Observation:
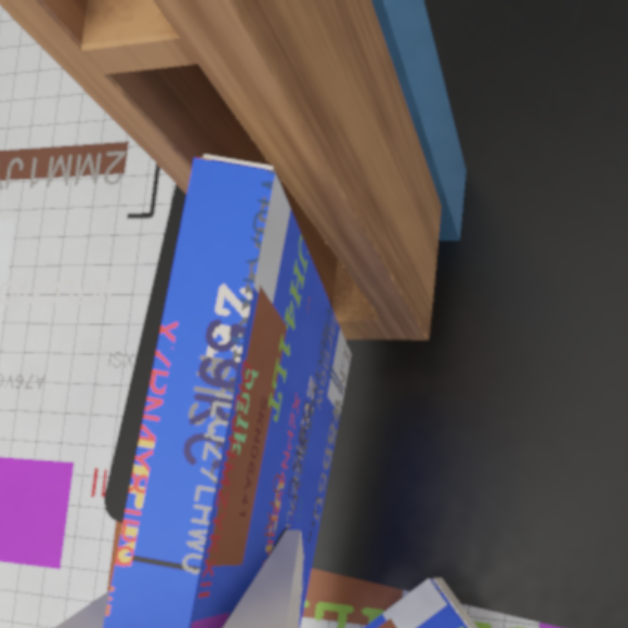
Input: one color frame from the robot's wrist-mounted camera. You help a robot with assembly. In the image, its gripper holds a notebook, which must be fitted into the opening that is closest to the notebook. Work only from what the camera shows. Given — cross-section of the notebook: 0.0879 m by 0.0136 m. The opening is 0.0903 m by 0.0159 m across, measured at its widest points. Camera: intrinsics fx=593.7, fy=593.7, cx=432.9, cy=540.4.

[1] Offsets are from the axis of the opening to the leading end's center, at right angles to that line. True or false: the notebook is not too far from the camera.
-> False

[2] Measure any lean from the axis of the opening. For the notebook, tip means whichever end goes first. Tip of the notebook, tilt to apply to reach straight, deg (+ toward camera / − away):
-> -2.3°

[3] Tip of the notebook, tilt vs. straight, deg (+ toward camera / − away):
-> 2.3°

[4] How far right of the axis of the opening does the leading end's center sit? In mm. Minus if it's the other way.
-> 3.5

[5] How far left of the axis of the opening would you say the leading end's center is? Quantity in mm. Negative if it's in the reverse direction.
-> -3.5

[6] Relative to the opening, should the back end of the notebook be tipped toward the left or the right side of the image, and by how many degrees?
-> Toward the right side, 4.4 degrees

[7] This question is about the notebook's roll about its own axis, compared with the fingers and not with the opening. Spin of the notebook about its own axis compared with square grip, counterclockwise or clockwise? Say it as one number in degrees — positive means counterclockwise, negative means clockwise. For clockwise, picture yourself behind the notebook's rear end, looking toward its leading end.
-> 0.2

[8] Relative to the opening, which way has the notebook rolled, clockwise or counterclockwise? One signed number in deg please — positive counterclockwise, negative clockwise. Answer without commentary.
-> -12.8

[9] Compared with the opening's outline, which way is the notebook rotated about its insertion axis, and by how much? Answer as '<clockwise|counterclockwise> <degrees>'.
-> clockwise 12.8
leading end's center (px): [298, 280]
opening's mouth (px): [286, 236]
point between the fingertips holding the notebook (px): [253, 539]
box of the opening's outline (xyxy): [108, 66, 380, 320]
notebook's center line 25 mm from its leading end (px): [278, 383]
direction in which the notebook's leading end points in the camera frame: [0.18, -0.98, 0.03]
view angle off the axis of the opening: 62.5°
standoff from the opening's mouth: 7.1 mm
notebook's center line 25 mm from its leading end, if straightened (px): [287, 384]
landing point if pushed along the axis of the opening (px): [301, 251]
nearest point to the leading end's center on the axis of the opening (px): [283, 266]
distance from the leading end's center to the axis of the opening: 6.6 mm
